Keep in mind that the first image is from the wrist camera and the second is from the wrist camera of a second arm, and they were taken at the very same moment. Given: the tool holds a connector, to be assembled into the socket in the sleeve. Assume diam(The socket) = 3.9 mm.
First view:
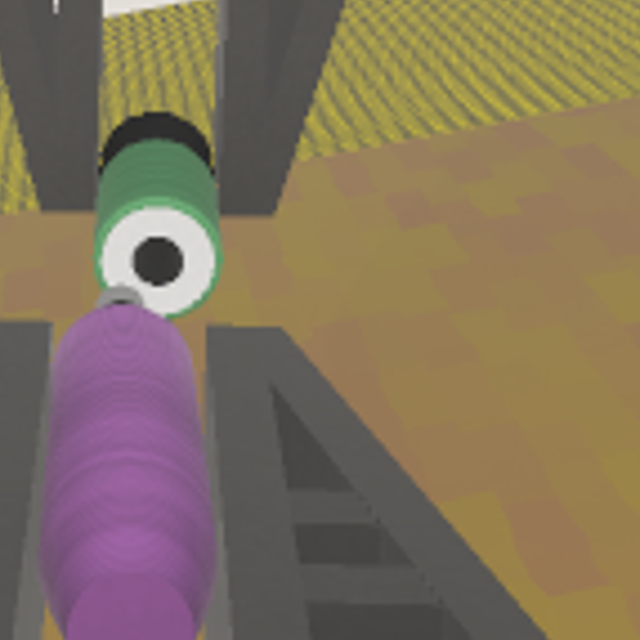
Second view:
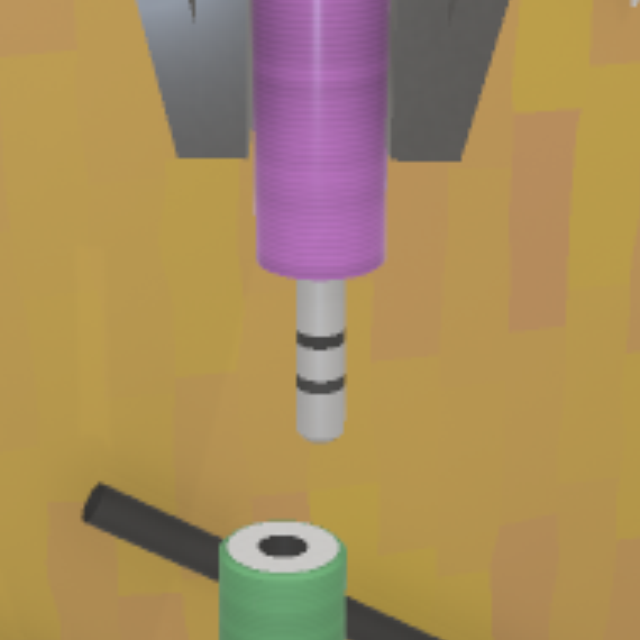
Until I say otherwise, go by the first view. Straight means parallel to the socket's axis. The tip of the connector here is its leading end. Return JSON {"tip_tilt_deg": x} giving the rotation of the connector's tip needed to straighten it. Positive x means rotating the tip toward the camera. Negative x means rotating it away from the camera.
{"tip_tilt_deg": 4}
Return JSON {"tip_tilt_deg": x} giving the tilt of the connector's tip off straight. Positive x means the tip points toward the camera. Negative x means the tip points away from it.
{"tip_tilt_deg": -4}
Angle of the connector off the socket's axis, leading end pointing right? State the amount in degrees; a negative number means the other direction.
-1
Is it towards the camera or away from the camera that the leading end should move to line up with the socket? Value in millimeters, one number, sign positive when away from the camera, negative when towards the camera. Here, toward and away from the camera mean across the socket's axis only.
0.0
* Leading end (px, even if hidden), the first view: (120, 306)
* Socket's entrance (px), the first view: (157, 261)
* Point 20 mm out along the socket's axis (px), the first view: (159, 369)
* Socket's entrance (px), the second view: (282, 546)
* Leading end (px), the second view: (320, 435)
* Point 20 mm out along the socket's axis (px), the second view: (285, 294)
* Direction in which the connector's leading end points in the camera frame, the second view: [0.01, 0.90, 0.44]
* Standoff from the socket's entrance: 9.2 mm
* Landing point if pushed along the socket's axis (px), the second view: (318, 546)
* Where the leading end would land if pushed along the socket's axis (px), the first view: (121, 261)
